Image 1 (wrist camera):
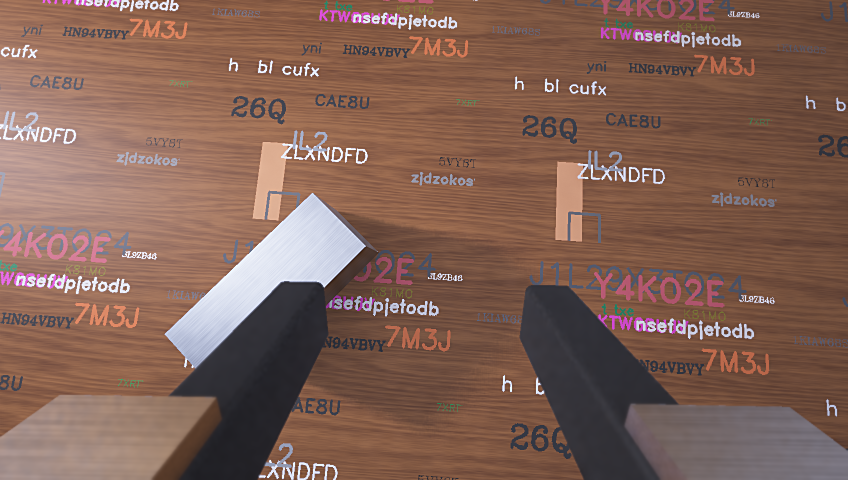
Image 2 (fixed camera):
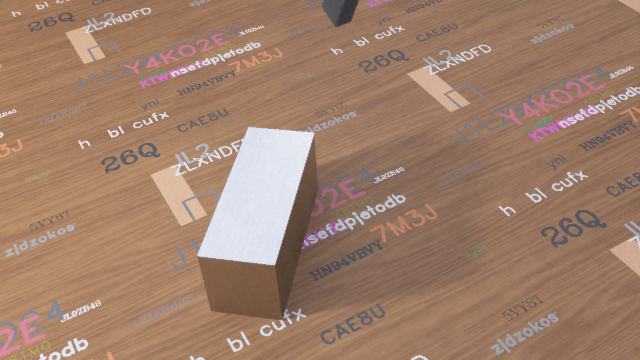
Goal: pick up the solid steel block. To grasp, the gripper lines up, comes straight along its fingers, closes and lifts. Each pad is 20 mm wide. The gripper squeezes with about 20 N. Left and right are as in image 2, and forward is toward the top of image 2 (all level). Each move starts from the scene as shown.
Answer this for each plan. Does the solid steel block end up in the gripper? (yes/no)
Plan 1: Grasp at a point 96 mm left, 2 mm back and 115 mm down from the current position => no
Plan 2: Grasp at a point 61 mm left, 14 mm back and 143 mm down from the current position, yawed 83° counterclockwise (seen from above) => no
